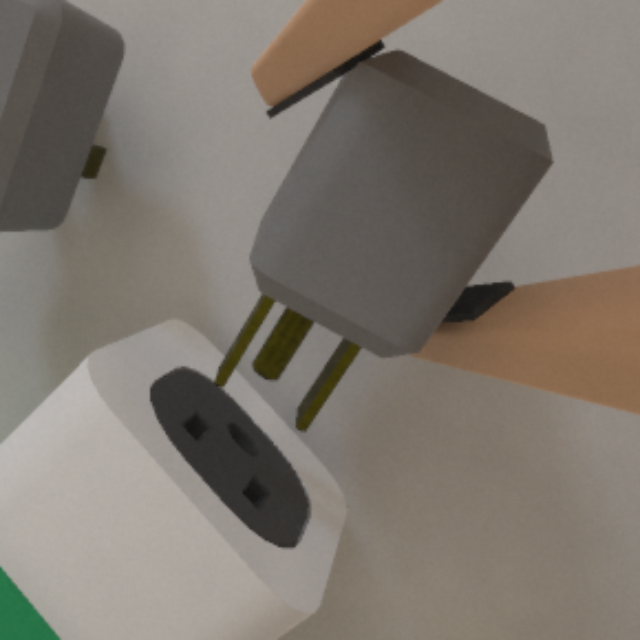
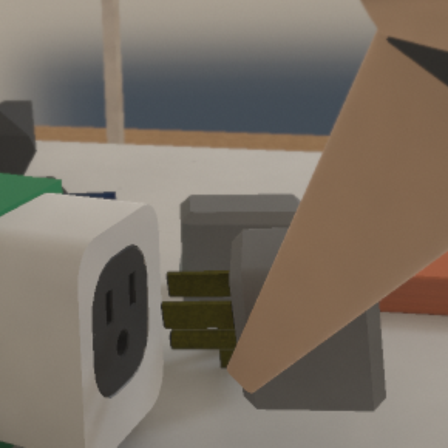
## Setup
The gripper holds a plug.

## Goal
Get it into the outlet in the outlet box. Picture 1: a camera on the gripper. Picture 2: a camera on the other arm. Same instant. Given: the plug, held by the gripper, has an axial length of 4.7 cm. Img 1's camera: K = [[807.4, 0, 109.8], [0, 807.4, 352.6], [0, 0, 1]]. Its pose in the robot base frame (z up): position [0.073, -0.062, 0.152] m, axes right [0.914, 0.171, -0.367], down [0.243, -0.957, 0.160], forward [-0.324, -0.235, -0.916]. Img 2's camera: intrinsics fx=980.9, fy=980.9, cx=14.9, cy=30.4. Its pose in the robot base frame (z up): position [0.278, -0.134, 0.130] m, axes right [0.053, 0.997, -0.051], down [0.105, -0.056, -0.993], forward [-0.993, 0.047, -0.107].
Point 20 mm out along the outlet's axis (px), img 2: (202, 334)
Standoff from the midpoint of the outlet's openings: 10 mm
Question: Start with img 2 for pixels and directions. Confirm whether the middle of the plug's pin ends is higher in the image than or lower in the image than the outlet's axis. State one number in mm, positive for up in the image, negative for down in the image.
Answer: 2
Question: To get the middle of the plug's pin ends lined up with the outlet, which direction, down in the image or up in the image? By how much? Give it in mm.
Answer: Down, 2 mm
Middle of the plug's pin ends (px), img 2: (167, 318)
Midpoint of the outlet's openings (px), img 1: (234, 449)
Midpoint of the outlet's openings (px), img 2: (122, 319)
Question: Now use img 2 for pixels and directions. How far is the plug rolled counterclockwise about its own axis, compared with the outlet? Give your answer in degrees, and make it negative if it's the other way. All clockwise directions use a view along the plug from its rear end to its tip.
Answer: 12.1
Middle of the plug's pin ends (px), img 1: (261, 387)
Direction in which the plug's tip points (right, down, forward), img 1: [-0.43, 0.82, 0.39]
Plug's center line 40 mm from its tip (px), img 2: (344, 316)
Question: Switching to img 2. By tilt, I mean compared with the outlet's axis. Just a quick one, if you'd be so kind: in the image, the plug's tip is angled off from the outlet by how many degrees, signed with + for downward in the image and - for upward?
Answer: +10.1°
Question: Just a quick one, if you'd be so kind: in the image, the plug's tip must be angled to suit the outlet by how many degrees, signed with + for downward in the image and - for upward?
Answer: -10.1°
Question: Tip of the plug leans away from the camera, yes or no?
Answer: No
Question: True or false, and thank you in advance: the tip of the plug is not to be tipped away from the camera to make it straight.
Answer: False
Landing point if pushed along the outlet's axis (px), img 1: (214, 428)
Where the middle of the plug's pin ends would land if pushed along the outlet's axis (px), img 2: (129, 311)
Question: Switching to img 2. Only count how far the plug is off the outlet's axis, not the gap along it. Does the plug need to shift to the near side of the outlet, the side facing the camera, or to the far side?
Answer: near
